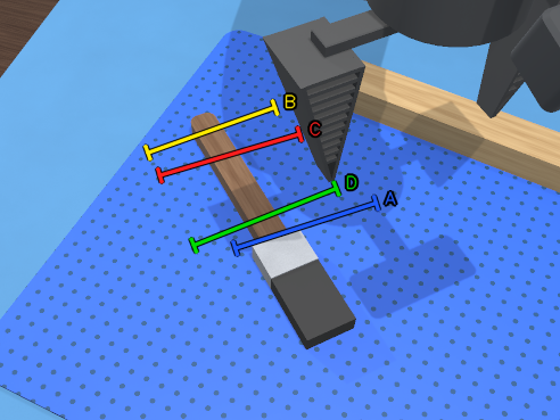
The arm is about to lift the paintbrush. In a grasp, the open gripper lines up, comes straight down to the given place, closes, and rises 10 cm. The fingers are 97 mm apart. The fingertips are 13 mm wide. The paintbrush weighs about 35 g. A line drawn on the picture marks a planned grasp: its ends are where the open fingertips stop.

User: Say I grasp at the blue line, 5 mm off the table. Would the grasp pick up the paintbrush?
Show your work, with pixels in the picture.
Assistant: Open fingertips: [235, 248] and [376, 203]
Way in: clear.
The fingers overlap it by 8 mm from their tips.
Width at the pads: 32 mm
Once gripped, the pads press on it about 15° from head-on.
Weight: about 35 g
Center of mass: [267, 230], 6 mm horizontally from the middle of where it's gripped
The pads can hold that.
Answer: Yes.
